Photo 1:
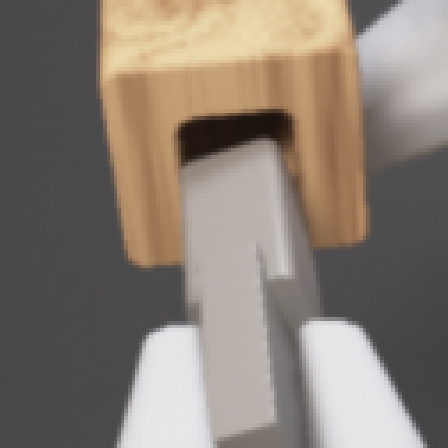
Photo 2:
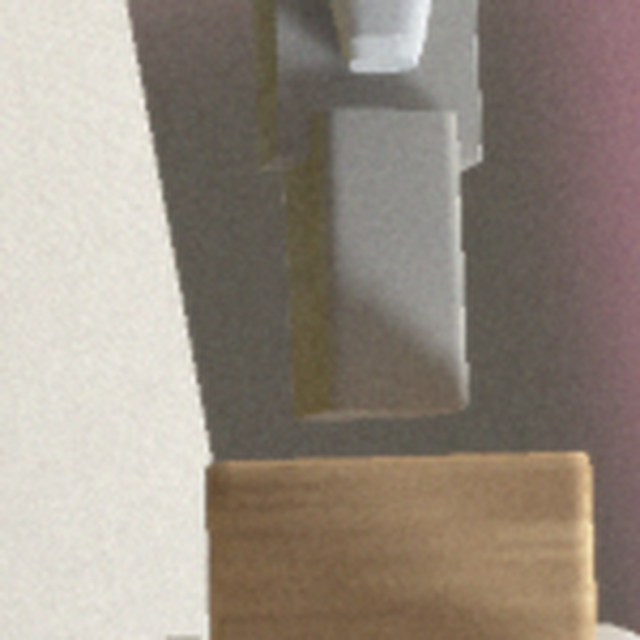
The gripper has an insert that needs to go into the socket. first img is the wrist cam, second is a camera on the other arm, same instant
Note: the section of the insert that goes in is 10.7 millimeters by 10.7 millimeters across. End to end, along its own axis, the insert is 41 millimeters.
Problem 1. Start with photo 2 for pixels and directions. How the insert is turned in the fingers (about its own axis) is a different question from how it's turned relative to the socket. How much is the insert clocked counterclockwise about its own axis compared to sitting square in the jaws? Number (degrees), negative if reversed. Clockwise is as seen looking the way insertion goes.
21
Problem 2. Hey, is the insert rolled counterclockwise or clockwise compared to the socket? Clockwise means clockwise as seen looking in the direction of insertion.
counterclockwise
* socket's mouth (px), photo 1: [239, 163]
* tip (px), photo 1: [242, 188]
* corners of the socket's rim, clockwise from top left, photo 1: [176, 123], [292, 110], [300, 202], [188, 213]
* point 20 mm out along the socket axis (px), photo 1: [253, 290]
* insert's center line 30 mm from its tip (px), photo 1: [264, 397]
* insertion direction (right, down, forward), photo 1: [-0.05, -0.59, 0.80]
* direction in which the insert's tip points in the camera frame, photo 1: [-0.04, -0.60, 0.80]
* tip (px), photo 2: [378, 414]
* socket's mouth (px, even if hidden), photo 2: [386, 463]
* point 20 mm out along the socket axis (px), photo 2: [378, 190]
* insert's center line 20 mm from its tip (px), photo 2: [368, 142]
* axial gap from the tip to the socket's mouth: 4 mm
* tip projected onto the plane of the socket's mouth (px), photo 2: [379, 463]
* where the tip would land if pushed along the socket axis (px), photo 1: [240, 167]
